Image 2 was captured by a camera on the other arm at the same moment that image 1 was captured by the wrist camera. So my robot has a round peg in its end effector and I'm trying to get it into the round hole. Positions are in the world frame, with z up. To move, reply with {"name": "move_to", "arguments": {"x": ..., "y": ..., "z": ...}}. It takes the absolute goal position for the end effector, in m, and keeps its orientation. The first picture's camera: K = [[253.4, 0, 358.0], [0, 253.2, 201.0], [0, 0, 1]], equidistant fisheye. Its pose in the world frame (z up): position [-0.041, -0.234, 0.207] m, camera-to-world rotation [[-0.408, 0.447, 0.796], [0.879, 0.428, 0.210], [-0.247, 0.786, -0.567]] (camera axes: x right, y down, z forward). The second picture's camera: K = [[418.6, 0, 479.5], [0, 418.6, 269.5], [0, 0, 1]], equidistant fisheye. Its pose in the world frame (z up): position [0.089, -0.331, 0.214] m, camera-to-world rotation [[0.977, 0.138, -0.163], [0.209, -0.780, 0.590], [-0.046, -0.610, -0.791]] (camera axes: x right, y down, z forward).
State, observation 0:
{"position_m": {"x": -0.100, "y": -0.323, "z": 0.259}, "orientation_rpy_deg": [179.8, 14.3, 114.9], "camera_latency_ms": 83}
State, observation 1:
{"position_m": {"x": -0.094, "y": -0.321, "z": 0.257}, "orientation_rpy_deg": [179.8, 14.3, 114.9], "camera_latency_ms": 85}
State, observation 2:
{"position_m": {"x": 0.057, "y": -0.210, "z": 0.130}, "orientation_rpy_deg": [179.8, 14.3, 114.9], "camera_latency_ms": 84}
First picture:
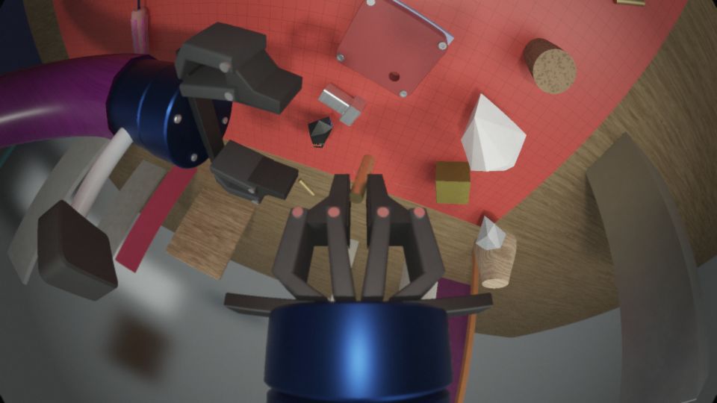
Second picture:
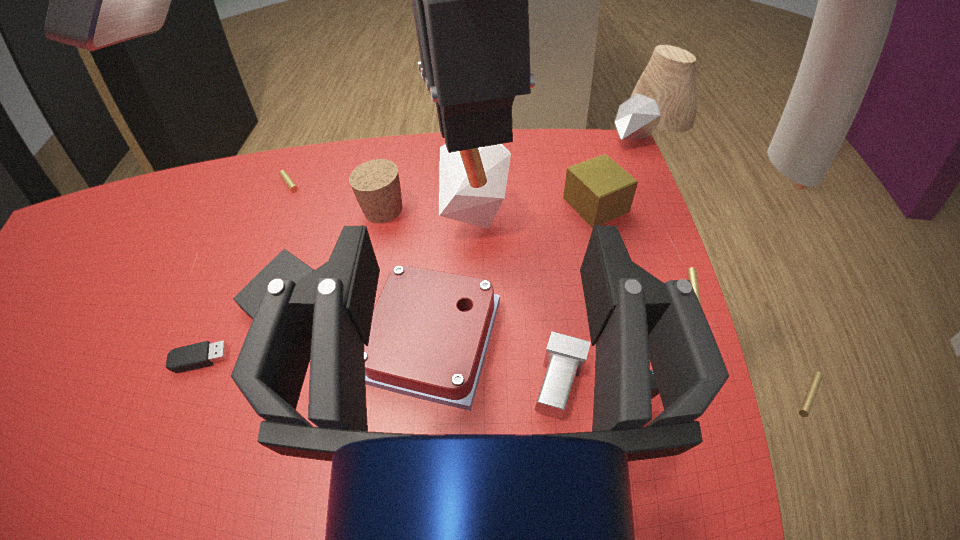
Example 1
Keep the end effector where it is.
{"name": "move_to", "arguments": {"x": 0.057, "y": -0.210, "z": 0.130}}
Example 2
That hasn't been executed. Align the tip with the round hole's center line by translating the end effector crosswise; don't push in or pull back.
{"name": "move_to", "arguments": {"x": 0.046, "y": -0.214, "z": 0.130}}
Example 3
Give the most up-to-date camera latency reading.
84 ms
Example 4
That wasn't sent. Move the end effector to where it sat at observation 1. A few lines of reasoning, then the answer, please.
Now at {"x": 0.057, "y": -0.210, "z": 0.130}
Move by {"x": -0.151, "y": -0.111, "z": 0.127}
x: 0.057 - 0.151 = -0.094
y: -0.210 - 0.111 = -0.321
z: 0.130 + 0.127 = 0.257
Final answer: {"name": "move_to", "arguments": {"x": -0.094, "y": -0.321, "z": 0.257}}
